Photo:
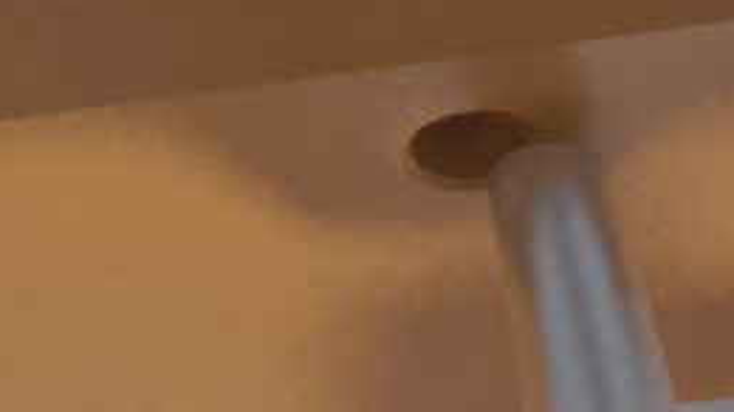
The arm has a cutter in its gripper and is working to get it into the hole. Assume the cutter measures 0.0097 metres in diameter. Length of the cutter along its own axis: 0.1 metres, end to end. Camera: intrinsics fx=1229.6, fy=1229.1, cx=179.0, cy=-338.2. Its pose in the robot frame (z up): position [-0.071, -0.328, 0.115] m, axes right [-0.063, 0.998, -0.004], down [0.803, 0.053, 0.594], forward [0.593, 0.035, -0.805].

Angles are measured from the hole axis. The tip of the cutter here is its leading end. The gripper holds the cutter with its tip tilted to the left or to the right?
The tip is tilted to the right.
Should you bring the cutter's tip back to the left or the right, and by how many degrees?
The left, 2°
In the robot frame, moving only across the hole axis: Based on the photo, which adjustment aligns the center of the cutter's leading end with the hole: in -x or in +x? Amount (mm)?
+x, 0.6 mm
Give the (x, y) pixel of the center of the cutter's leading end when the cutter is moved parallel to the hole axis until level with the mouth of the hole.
[542, 150]
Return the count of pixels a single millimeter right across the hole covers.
12.6
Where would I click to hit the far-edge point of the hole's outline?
[482, 185]
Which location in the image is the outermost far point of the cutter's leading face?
[553, 201]
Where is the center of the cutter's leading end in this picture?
[547, 171]
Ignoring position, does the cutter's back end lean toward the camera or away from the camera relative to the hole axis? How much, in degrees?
toward, 5°
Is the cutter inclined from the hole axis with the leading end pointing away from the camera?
yes
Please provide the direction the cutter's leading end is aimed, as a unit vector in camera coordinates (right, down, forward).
[0.06, -0.53, 0.85]
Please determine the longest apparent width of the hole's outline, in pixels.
127 px
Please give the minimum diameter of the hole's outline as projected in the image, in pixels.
70 px
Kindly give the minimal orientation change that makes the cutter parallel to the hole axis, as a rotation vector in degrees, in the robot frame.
[-3, 4, 0]
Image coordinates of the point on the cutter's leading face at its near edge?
[541, 140]
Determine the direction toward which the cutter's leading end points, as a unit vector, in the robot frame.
[0.08, 0.06, -1.00]
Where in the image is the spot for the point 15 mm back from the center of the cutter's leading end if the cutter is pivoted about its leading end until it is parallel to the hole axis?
[599, 373]
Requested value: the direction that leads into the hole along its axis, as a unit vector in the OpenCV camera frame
[0.00, -0.59, 0.80]
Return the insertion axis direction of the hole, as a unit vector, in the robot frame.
[0.00, 0.00, -1.00]
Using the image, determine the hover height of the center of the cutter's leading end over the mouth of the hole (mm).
1.8 mm
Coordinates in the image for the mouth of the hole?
[473, 152]
